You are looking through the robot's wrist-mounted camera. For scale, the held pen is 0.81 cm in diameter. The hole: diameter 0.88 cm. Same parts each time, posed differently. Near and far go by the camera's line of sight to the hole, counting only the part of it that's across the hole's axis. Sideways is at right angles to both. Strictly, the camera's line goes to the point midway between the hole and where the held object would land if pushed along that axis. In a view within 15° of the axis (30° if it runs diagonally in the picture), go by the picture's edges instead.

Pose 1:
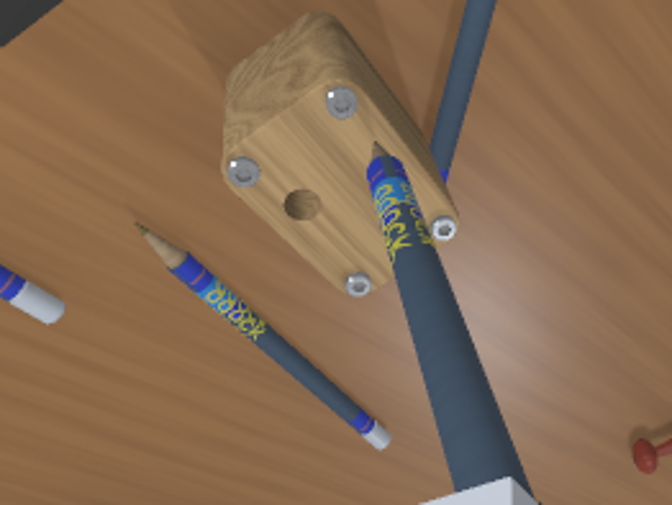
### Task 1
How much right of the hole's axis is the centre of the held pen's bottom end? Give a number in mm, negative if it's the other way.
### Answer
19.4
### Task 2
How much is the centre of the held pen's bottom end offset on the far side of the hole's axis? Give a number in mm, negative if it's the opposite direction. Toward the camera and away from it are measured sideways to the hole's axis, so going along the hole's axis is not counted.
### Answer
-13.0

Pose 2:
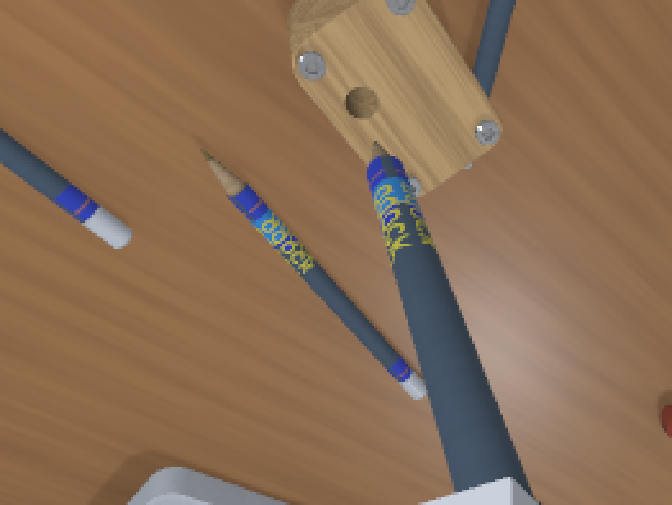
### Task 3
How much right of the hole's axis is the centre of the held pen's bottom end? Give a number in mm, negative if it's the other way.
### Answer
0.0
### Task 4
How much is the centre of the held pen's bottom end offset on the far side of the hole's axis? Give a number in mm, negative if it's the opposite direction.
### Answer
0.0

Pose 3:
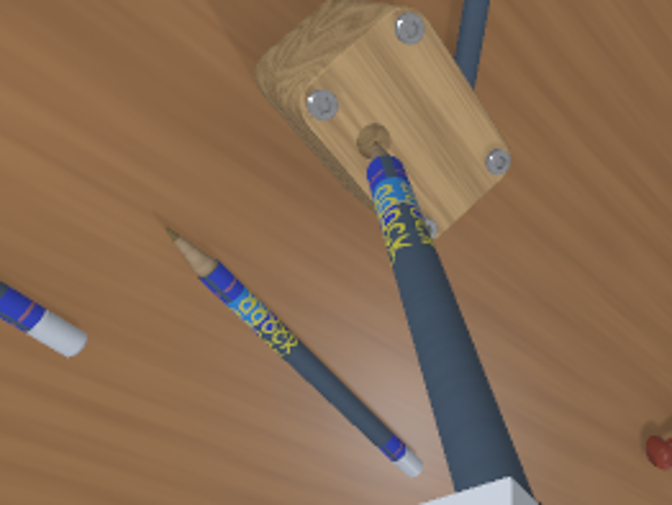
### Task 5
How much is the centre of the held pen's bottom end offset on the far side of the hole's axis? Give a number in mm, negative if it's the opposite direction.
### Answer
-3.6

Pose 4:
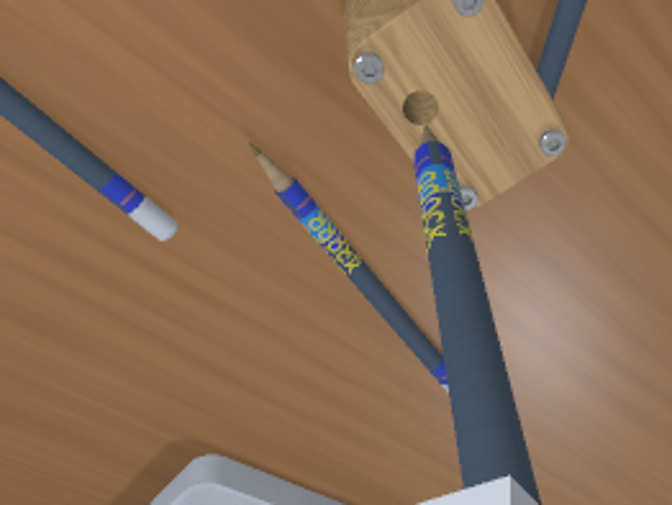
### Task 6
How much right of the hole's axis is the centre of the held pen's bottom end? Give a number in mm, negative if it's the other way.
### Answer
0.1
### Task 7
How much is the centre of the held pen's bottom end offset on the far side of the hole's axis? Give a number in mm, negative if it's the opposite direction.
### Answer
0.0
